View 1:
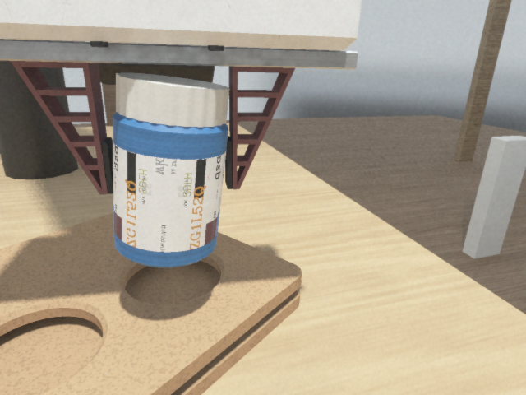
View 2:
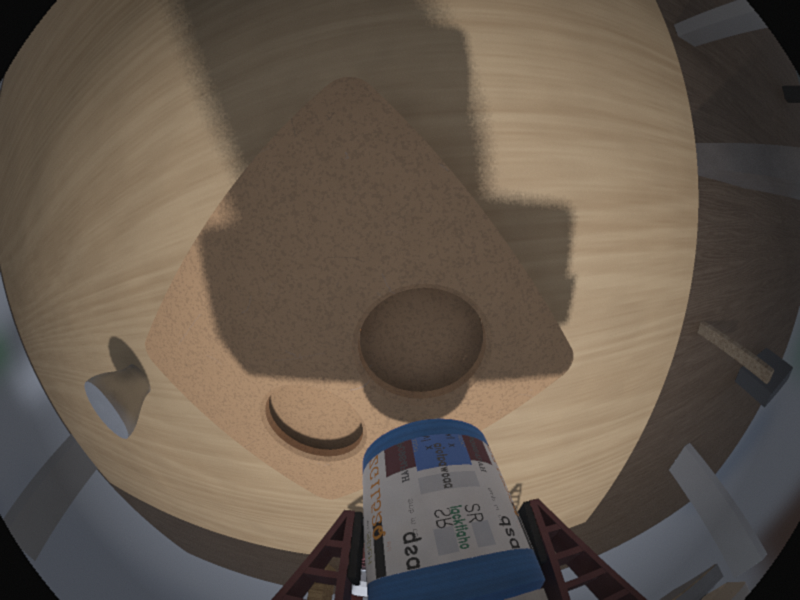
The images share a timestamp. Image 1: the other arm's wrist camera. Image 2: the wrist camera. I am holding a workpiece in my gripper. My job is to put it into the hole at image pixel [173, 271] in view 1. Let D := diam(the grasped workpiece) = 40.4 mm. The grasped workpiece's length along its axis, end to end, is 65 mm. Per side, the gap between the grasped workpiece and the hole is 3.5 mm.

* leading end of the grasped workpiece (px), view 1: [167, 243]
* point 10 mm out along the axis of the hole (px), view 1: [172, 254]
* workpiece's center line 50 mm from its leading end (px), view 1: [173, 122]
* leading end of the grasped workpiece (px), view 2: [425, 456]
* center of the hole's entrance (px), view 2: [423, 352]
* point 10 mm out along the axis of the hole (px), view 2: [424, 368]
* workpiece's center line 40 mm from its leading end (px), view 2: [450, 571]
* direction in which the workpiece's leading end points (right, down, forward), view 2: [-0.10, -0.37, 0.93]
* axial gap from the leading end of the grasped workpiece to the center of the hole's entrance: 28.2 mm
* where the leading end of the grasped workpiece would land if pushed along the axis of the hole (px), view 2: [421, 401]
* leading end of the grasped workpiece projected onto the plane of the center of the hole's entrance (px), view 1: [171, 300]

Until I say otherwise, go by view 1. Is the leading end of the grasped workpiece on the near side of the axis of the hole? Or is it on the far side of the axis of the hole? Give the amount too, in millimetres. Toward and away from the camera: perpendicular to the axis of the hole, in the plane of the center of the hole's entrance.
near side, 23.3 mm

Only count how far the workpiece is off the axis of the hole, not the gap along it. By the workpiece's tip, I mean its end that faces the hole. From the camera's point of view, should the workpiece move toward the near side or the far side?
Toward the far side.

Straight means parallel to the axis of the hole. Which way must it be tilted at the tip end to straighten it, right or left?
right

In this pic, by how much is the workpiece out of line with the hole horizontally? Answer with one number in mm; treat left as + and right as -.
+2.0 mm

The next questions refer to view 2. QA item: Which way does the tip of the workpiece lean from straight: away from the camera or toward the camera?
The tip leans 2° toward the camera.

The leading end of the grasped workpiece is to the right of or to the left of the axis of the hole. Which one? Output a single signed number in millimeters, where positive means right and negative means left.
-2.4

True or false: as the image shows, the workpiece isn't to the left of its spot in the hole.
False
